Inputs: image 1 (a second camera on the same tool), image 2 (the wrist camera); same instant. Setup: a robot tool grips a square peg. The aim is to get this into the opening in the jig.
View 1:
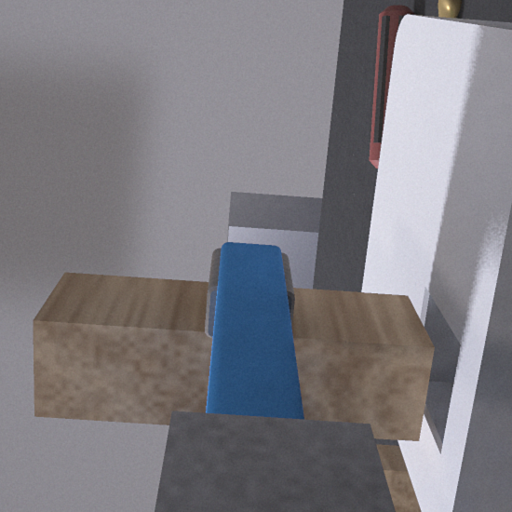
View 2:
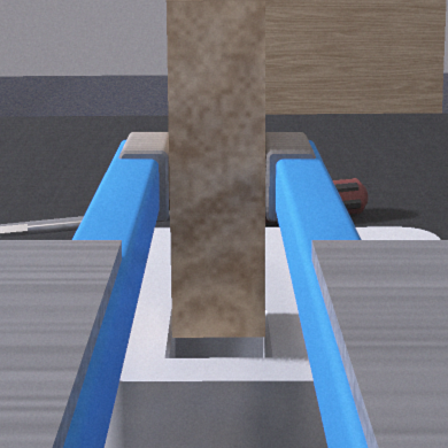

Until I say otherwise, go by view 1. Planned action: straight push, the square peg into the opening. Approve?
Yes. It's lined up and straight, so guide it straight in.
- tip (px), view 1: (413, 364)
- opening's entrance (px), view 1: (432, 365)
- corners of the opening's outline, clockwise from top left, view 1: (425, 291), (458, 346), (440, 447), (411, 379)
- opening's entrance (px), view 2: (218, 331)
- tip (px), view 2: (218, 316)
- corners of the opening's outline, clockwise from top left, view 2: (174, 310), (263, 310), (268, 355), (168, 356)
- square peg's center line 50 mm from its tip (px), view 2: (216, 73)
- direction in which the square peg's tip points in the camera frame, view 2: [0.01, 0.99, 0.14]
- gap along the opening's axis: 3.5 mm
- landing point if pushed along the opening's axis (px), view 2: (218, 332)
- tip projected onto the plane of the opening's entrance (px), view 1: (432, 365)
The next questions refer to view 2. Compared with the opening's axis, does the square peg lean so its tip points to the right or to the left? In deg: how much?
0 degrees
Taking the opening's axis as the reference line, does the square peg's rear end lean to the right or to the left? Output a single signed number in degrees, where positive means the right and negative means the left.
0
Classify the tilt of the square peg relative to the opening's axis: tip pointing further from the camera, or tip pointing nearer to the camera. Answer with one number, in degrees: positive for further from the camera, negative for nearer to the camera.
0
